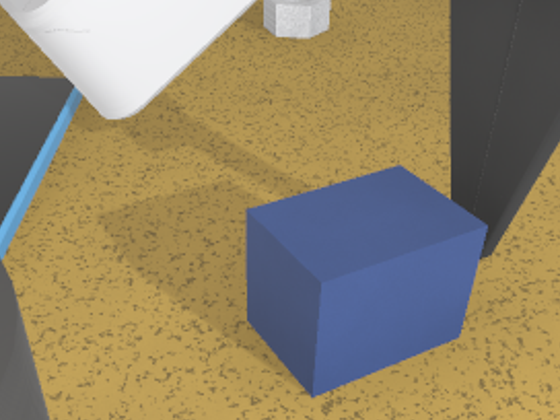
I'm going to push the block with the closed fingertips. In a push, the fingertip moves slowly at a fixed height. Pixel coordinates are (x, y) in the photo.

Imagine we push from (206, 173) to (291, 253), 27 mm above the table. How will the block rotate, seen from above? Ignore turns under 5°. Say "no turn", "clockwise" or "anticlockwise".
anticlockwise
